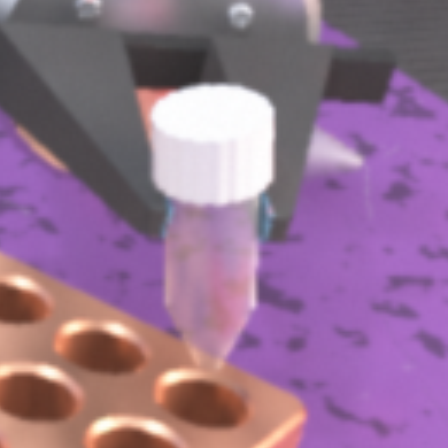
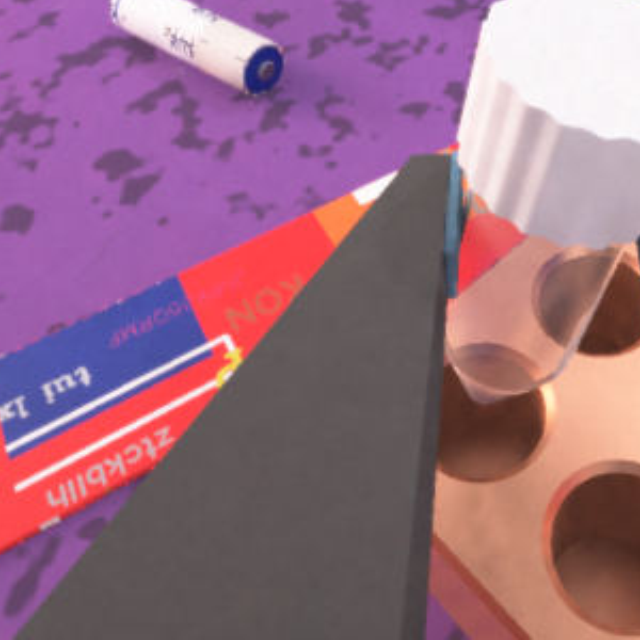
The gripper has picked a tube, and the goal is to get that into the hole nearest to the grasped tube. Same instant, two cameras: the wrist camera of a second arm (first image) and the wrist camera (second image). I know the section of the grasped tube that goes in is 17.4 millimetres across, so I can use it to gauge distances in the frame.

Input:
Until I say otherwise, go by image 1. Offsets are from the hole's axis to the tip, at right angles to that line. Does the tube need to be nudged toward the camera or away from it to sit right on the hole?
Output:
Toward it

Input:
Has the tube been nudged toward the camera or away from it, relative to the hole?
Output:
Away from it

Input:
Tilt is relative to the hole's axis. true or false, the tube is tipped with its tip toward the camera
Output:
false

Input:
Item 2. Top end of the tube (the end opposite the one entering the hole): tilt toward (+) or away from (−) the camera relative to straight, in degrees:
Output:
6°
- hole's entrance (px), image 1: x=204, y=399
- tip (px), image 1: x=209, y=364
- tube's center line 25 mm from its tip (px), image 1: x=210, y=262
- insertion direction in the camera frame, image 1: [-0.08, 0.84, 0.53]
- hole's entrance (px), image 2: x=481, y=408
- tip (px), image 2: x=483, y=389
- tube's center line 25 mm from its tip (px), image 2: x=523, y=279
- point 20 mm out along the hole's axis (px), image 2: x=477, y=333
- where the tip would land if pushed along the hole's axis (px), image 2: x=485, y=416
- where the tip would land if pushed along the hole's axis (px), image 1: x=201, y=395
